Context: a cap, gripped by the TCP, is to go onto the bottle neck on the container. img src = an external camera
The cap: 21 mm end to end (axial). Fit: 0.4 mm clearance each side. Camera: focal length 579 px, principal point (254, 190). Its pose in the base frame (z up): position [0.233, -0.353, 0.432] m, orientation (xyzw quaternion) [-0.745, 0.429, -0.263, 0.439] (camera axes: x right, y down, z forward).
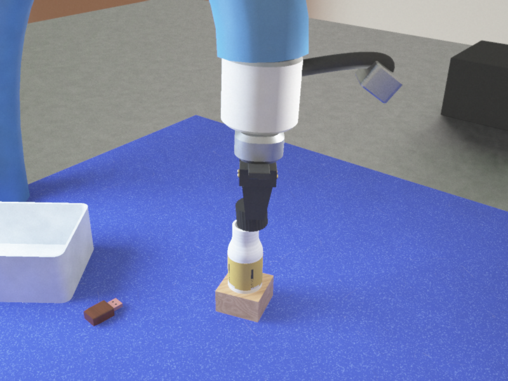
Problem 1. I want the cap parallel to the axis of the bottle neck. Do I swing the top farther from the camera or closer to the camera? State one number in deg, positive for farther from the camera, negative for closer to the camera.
+2

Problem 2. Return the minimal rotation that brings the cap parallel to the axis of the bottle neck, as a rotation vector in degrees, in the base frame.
[2, 4, 0]

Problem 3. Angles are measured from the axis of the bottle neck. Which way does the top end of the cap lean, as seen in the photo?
Left

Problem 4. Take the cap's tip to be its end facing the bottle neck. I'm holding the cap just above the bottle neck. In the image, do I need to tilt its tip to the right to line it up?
No

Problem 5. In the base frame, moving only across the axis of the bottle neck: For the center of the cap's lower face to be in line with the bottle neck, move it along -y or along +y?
+y

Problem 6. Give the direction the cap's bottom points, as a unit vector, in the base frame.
[0.07, -0.04, -1.00]

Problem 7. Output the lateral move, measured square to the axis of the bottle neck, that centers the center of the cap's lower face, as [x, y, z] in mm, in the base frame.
[-3.4, 5.4, 0.0]

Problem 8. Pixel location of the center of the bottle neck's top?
(245, 224)

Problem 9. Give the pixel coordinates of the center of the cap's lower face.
(252, 223)

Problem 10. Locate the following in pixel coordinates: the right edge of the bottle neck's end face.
(258, 224)

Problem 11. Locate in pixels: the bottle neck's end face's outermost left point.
(232, 224)

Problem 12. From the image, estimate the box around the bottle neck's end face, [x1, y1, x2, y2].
[232, 217, 258, 231]

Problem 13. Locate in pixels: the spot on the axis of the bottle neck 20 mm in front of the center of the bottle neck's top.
(245, 206)

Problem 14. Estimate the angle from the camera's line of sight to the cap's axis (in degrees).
56°

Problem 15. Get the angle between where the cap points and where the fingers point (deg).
6°

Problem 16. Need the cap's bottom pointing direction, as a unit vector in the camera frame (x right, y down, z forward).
[0.05, 0.86, 0.51]

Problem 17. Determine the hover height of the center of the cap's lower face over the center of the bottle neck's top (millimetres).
1.3 mm

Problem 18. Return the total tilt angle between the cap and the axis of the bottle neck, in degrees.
4°
